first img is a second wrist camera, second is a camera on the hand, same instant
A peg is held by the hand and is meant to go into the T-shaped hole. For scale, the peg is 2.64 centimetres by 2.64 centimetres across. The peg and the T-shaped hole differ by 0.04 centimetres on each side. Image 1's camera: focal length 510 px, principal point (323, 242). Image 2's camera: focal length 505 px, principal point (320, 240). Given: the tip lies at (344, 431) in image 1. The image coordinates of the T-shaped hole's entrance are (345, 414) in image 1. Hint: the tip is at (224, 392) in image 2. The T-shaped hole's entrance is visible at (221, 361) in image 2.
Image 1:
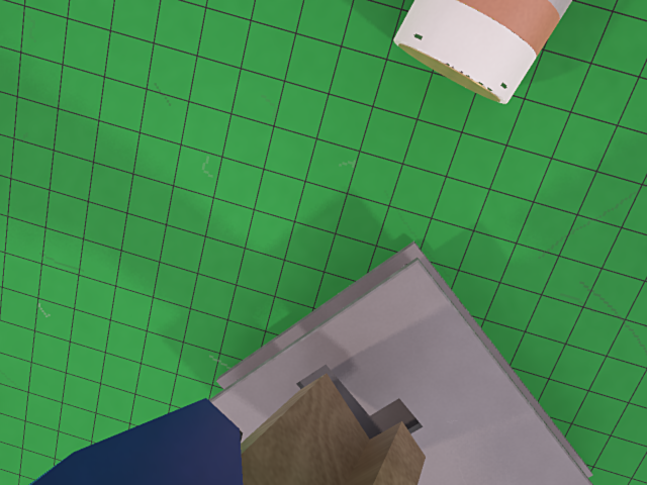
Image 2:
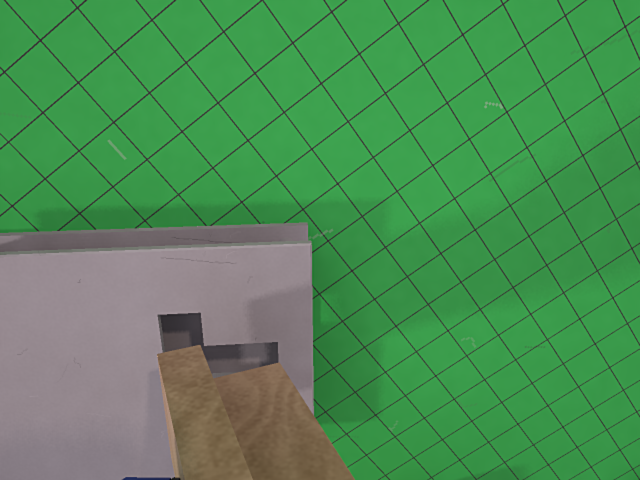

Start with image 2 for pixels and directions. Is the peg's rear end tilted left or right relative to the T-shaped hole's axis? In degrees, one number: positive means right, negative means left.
17
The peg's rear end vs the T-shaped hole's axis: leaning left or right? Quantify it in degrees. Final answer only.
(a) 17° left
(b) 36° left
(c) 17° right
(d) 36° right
c
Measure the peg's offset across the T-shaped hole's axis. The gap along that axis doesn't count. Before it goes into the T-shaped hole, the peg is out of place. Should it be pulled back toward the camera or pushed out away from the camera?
Pulled back
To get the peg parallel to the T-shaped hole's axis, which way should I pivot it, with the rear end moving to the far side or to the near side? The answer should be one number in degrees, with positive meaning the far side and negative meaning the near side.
6
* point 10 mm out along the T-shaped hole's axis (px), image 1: (342, 440)
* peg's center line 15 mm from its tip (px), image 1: (322, 462)
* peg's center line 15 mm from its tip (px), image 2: (241, 433)
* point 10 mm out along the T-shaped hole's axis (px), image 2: (217, 387)
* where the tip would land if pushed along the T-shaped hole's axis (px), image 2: (228, 367)
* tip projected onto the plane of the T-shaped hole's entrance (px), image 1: (347, 406)
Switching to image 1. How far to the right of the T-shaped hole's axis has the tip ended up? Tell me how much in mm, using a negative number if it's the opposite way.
0.3
